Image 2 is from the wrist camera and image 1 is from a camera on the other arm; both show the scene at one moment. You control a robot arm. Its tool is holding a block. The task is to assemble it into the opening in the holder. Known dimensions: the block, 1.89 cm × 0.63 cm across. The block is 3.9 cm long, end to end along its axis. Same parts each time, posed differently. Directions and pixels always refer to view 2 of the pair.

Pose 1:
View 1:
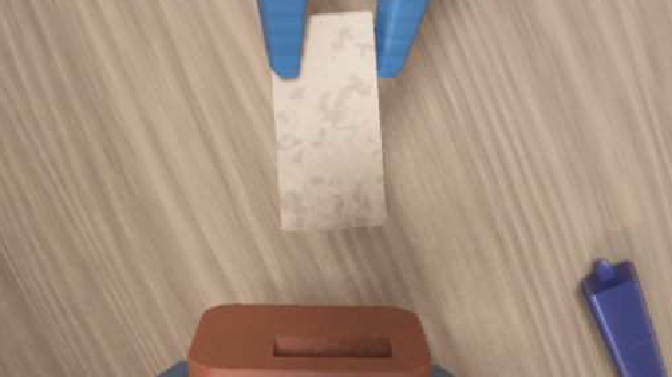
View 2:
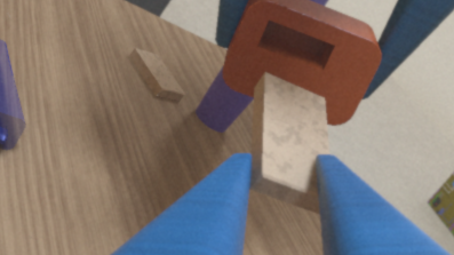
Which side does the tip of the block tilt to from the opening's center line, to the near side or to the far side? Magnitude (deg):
Near side, 12°

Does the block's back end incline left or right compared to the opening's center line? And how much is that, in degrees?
0°

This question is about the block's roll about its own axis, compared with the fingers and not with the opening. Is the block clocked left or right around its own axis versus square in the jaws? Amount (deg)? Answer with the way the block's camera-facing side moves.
Right, 28°

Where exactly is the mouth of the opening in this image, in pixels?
[296, 45]

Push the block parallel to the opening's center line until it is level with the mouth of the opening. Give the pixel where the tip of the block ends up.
[289, 60]

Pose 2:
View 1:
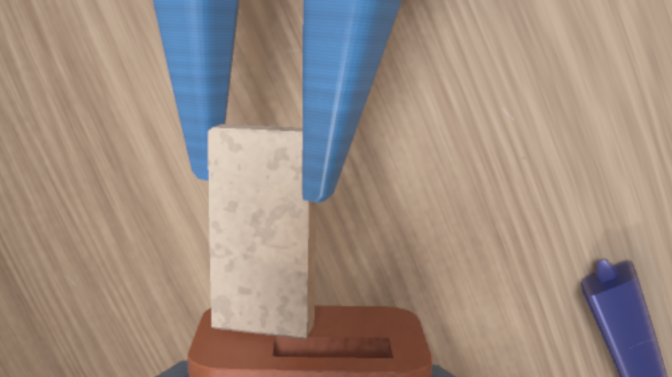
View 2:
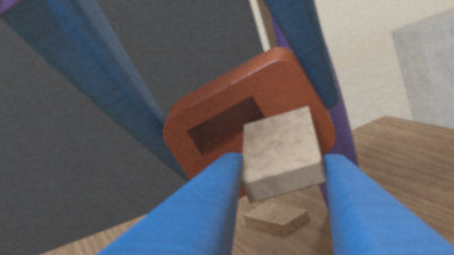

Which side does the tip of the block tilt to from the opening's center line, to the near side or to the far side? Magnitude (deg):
0°

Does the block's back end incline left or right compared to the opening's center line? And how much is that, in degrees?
0°

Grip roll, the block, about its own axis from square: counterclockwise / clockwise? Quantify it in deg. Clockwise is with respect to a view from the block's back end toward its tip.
Counterclockwise, 17°

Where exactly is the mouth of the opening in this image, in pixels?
[226, 126]

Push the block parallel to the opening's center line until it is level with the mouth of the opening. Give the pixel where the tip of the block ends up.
[279, 124]
